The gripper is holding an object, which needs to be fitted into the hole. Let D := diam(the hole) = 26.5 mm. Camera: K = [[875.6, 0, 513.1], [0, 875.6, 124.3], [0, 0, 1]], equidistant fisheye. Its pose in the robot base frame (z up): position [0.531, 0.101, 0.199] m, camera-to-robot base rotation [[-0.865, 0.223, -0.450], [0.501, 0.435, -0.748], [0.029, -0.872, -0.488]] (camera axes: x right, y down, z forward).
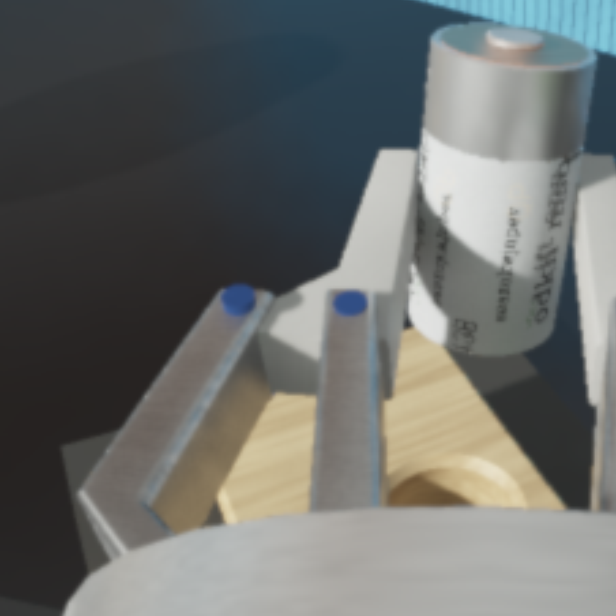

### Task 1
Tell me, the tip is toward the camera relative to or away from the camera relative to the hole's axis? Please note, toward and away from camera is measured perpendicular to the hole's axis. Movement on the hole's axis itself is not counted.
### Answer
Away
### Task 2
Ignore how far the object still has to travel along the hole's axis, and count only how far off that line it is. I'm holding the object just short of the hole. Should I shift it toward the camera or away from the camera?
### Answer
I should shift it toward the camera.
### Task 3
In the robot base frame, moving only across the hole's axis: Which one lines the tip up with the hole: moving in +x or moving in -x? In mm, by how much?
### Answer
+x, 14.3 mm
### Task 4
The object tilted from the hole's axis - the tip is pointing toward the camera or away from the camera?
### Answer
Toward
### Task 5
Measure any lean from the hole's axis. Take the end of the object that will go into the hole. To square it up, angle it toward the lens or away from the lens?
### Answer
Away from the lens
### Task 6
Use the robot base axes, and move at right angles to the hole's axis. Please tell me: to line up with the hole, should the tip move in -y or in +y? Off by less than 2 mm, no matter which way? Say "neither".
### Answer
+y
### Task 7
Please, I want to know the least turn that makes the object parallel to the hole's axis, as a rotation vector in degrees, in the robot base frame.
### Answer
[-5, 9, 0]
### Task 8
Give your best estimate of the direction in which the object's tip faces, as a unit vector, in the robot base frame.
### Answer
[0.16, 0.09, -0.98]
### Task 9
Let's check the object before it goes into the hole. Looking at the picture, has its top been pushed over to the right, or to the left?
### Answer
Right
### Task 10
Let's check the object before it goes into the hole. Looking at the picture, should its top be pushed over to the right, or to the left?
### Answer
Left
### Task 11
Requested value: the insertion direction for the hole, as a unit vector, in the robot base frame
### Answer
[0.00, 0.00, -1.00]
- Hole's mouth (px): [447, 513]
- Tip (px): [481, 315]
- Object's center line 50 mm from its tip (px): [514, 43]
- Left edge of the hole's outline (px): [378, 513]
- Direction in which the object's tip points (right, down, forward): [-0.12, 0.93, 0.34]
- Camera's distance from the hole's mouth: 17.2 cm
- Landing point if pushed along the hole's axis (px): [480, 442]
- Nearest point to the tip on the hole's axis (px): [442, 388]
